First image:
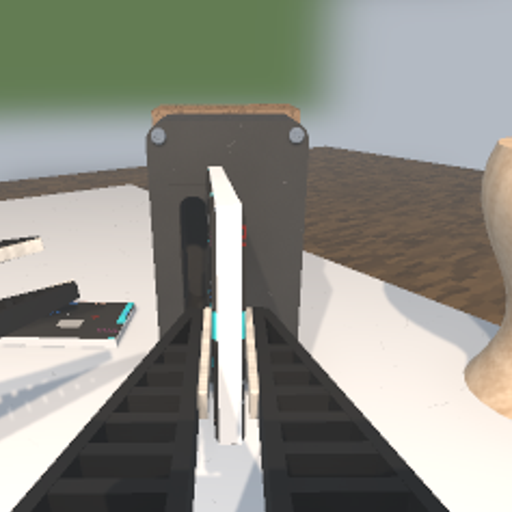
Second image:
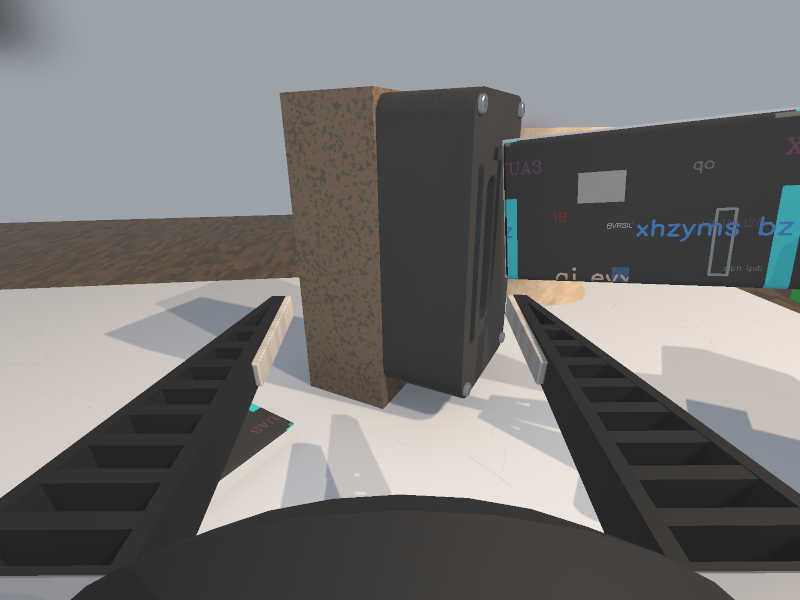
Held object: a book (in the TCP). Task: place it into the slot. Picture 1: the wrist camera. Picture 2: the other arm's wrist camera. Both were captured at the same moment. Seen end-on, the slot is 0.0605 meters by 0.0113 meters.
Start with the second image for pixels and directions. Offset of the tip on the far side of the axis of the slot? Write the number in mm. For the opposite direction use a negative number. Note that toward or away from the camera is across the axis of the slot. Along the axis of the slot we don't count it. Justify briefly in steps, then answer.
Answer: The second image: tip at (505, 212), slot at (487, 253)
The first image: tip at (216, 234), slot at (195, 265)
Let g be the gap along the axis, d the offset away from the second image's camera, and s the offset downward in the second image
s ≈ -17.0 mm
In the second image it looks 4.9 mm out along the axis: 0.96 g + 0.27 d + 0.01 s = 4.9
In the first image it looks 7.4 mm across the axis (right is positive): 1.0 d - 0.09 s = 7.4
Solving: g = 3.6 mm, d = 5.9 mm
Final answer: 5.9
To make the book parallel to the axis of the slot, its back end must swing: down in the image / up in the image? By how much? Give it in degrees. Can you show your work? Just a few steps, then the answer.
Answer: Tip at (505, 212)
50 mm back along its center line: (645, 207)
If it were straight, that would be at (643, 222)
The difference has a component of 15.3 px up in the image
At about 2.88 px/mm, that's 15.3 / 2.88 = 5.3 mm
Its back end leans asin(5.3 / 50) = 6° that way, so its tip points down in the image
Final answer: Down, 6°
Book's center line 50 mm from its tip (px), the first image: (219, 262)
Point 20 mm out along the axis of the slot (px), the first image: (193, 281)
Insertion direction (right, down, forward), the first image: [-0.02, -0.42, 0.91]
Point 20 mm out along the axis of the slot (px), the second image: (537, 258)
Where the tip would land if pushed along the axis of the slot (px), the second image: (496, 212)
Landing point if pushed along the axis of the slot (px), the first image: (216, 232)
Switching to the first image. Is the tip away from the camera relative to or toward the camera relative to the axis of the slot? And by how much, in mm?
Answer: Toward, 16.0 mm
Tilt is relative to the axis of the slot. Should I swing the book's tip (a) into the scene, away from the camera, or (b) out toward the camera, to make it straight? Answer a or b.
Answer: b
